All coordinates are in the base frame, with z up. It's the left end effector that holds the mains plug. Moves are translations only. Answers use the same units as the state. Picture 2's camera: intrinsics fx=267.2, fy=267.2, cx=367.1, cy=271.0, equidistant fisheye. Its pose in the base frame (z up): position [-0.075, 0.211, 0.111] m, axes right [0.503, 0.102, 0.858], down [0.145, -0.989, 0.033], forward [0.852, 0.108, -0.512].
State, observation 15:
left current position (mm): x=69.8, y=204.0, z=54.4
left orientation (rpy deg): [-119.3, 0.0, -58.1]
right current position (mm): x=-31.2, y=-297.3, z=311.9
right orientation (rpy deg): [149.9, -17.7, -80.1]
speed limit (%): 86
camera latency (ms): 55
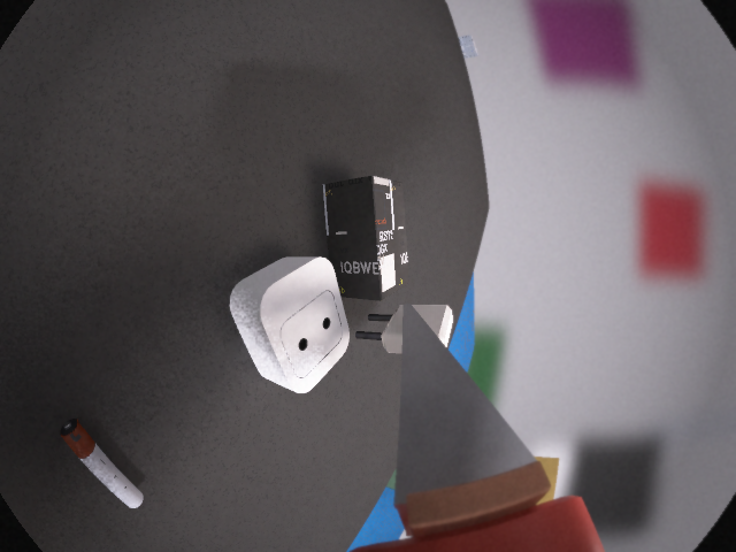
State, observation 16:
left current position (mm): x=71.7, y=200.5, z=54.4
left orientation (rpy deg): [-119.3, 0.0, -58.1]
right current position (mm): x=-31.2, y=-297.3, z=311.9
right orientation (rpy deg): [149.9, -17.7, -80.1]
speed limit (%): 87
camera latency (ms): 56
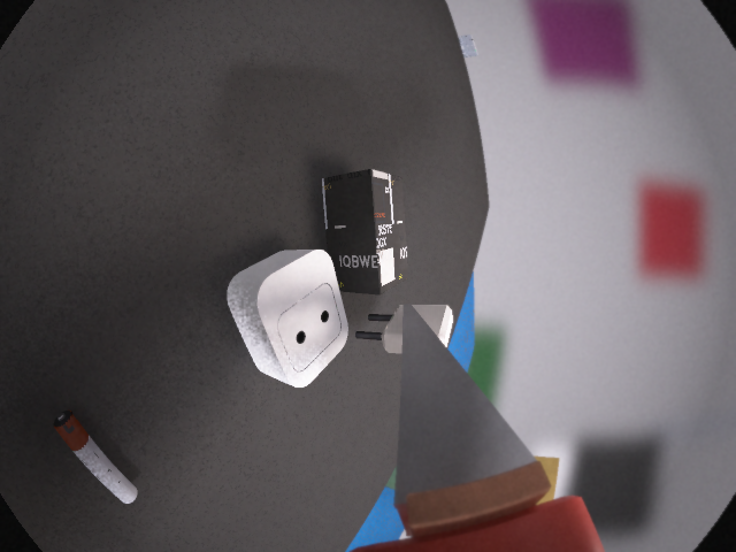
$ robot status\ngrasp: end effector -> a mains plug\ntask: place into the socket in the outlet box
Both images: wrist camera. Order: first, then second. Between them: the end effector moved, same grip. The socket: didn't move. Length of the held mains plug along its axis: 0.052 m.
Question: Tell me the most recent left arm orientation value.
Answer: [-119.3, 0.0, -58.1]
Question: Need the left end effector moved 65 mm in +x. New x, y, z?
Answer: x=136.7, y=200.5, z=54.4
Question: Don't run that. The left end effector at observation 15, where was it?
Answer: x=69.8, y=204.0, z=54.4
